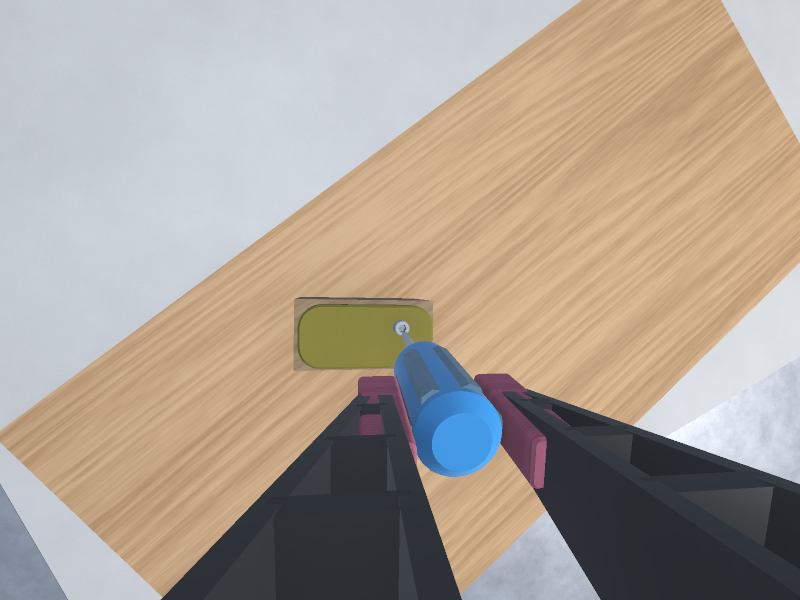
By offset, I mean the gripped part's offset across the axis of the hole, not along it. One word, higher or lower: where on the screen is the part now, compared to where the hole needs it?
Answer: lower
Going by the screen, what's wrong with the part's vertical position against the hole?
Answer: It's low
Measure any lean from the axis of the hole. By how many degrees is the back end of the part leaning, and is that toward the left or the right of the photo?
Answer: 5°, toward the left.
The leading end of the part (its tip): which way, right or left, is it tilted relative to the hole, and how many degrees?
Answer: Right, 5°
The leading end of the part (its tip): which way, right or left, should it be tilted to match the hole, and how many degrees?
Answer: Left, 5°
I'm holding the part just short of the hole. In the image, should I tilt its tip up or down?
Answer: Down
